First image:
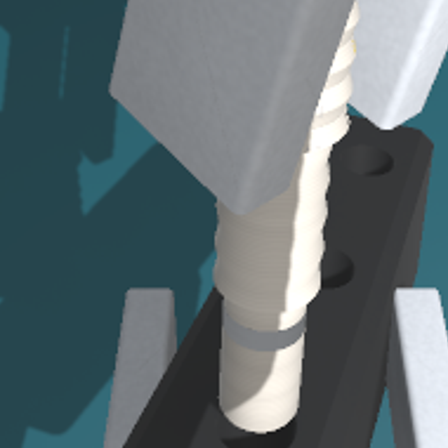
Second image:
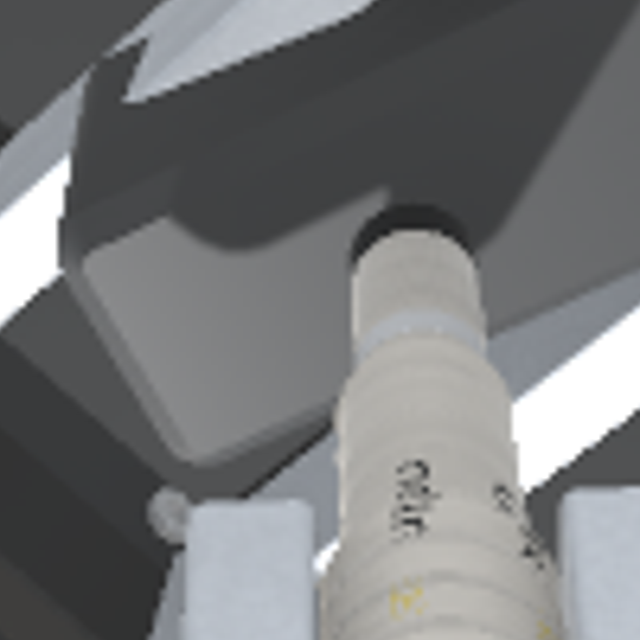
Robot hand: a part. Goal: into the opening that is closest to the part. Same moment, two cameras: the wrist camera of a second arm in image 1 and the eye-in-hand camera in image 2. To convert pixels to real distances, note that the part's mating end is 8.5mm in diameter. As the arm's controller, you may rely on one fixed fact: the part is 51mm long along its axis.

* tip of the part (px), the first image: (258, 401)
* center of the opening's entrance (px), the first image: (256, 424)
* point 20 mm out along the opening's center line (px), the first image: (267, 269)
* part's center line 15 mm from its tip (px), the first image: (266, 284)
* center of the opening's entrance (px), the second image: (412, 260)
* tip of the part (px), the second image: (414, 284)
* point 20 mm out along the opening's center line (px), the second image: (425, 424)
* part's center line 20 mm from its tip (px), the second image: (427, 454)
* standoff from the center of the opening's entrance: 3 mm
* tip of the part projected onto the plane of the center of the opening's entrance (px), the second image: (413, 260)
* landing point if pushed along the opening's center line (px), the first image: (256, 424)

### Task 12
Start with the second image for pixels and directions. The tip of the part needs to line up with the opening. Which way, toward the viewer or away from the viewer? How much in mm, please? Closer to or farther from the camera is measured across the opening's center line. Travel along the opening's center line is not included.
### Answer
0 mm

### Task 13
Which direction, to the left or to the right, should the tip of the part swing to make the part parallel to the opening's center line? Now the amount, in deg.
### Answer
0°

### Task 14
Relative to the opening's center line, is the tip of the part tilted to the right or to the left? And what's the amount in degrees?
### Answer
0°

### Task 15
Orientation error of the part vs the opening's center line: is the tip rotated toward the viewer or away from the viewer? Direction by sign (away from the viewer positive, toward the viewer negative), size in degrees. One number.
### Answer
0
